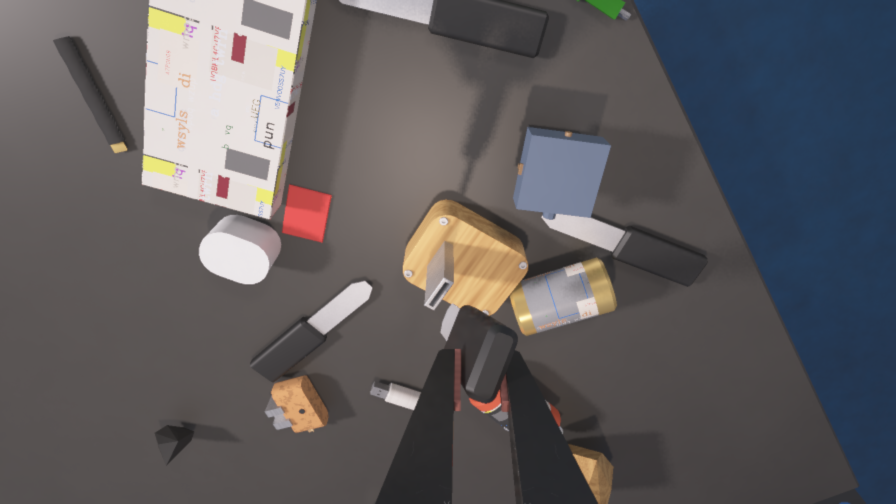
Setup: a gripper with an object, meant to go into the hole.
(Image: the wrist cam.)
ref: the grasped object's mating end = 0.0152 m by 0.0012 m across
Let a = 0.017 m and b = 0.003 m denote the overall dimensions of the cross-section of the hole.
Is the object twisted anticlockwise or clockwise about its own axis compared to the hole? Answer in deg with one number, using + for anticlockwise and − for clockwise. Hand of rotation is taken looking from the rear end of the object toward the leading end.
8
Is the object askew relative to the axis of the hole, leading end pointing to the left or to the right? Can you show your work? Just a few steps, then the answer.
Leading end at [445, 316]
50 mm back along its center line: [460, 331]
If it were straight, that would be at [444, 386]
The difference has a component of 14.5 px to the right
At about 2.43 px/mm, that's 14.5 / 2.43 = 6.0 mm
Its rear end leans asin(6.0 / 50) = 7° that way, so its leading end points to the left
So: left
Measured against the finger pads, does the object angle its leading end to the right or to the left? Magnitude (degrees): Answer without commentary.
left, 9°
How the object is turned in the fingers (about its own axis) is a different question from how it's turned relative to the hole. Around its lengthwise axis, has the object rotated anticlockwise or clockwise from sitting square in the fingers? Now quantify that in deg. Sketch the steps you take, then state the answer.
Across its leading end, its midline runs from [443, 322] to [447, 310]
Square in the fingers, that would run from [445, 322] to [445, 309]
So it's rolled about 21° clockwise
So: clockwise, 21°
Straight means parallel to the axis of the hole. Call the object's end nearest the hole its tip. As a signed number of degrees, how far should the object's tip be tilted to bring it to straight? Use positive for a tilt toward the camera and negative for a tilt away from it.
+28°
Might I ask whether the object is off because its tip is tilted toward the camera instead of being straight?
No
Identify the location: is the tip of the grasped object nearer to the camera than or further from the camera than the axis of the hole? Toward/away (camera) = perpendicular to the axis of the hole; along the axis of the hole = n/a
further
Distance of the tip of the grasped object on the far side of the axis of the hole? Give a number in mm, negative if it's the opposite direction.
3.6
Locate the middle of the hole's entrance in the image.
[439, 294]
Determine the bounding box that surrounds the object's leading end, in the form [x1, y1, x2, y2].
[442, 309, 448, 322]
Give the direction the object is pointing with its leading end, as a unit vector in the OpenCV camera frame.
[-0.13, 0.01, 0.99]
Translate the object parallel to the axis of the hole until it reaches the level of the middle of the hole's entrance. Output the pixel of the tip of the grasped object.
[445, 300]
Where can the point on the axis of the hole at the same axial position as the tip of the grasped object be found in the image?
[438, 310]
